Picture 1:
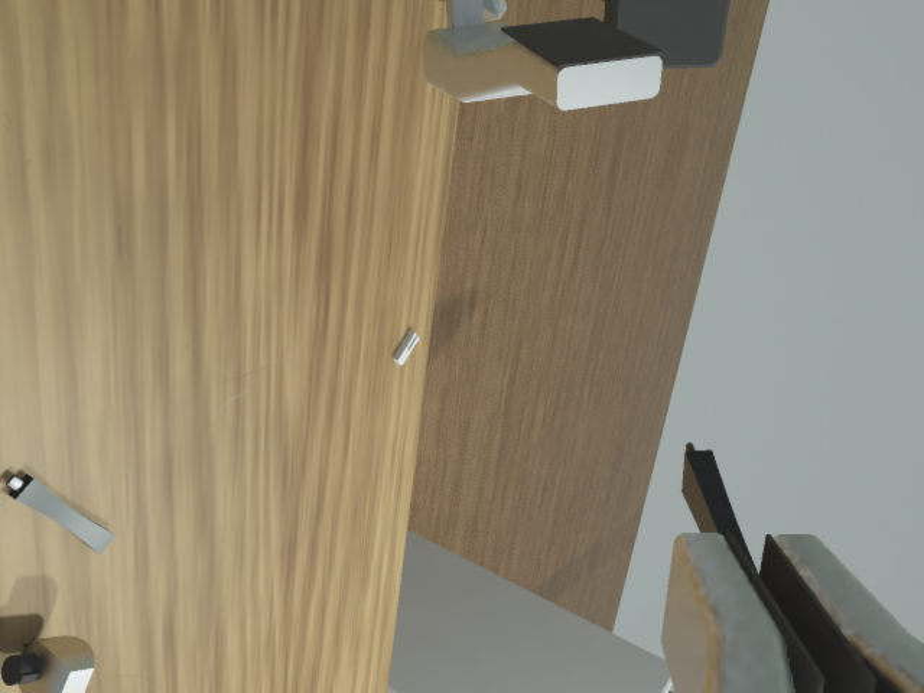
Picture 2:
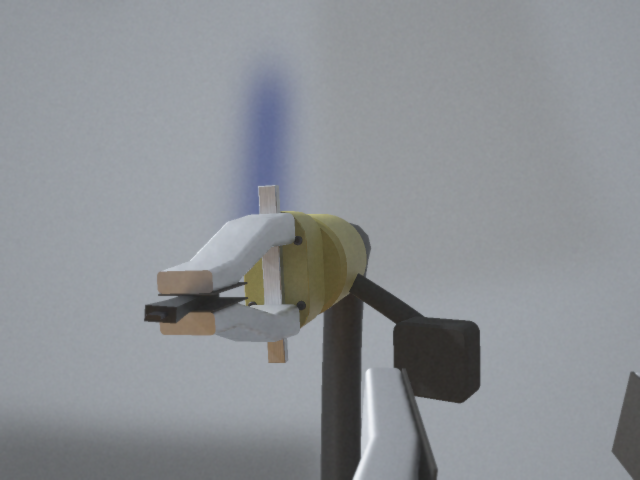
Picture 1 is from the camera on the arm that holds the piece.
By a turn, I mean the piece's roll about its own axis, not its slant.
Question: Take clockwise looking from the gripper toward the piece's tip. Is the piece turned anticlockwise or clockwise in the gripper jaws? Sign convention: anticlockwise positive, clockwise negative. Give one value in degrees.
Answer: +6
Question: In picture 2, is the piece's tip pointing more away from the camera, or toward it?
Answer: Toward
